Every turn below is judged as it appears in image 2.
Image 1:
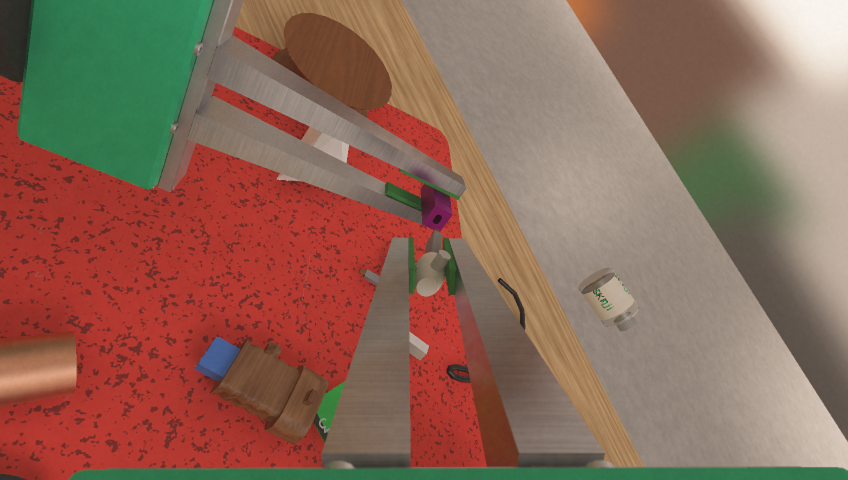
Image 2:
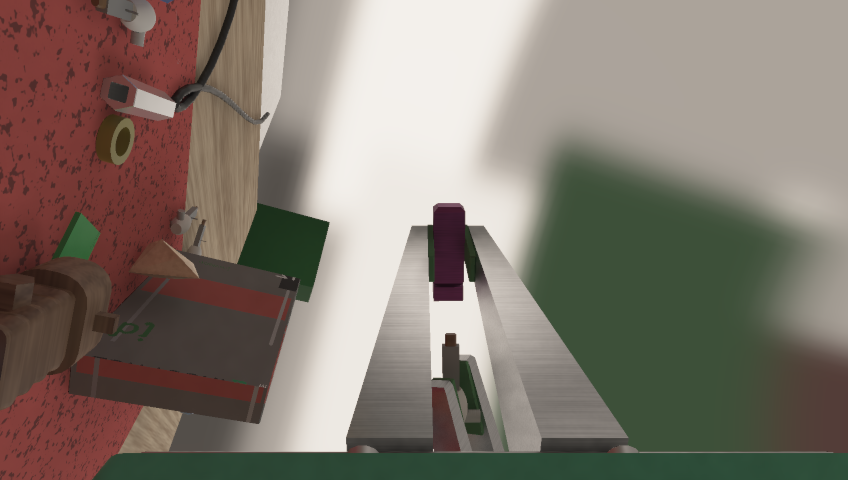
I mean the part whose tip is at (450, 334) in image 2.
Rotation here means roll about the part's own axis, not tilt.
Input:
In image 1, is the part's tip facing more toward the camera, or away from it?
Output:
Away

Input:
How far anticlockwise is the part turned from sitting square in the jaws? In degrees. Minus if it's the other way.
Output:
27
